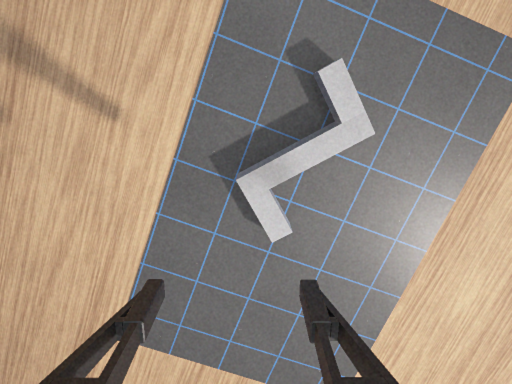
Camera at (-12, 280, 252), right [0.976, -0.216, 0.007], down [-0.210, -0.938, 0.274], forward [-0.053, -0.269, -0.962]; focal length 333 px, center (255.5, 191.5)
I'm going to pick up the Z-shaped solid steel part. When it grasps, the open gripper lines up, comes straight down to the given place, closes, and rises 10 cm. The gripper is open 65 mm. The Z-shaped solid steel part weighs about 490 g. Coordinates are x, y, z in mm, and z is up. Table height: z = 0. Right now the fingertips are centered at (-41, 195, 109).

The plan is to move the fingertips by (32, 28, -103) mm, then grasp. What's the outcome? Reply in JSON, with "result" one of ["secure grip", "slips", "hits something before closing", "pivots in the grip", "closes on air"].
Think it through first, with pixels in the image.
Open fingertips: (230, 172) and (316, 172)
Their height above the table: 6 mm
Way in: clear.
The fingers overlap it by 14 mm from their tips.
Width at the pads: 47 mm
Once gripped, the pads press on it about 20° from head-on.
Weight: about 490 g
Center of mass: (302, 154), 30 mm horizontally from the middle of where it's gripped
The pads can hold that.
Answer: {"result": "secure grip"}

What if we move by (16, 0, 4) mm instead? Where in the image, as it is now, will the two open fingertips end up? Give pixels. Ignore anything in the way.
(195, 286) and (334, 286)

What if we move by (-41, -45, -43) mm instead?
(140, 324) and (241, 324)

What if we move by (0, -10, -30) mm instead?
(183, 274) and (295, 274)

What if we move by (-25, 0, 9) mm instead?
(107, 309) and (249, 309)

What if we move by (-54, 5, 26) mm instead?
(19, 337) and (176, 337)

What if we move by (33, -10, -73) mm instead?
(240, 233) and (334, 234)

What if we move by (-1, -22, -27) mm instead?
(187, 295) and (299, 295)

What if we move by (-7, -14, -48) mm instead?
(179, 268) and (282, 268)
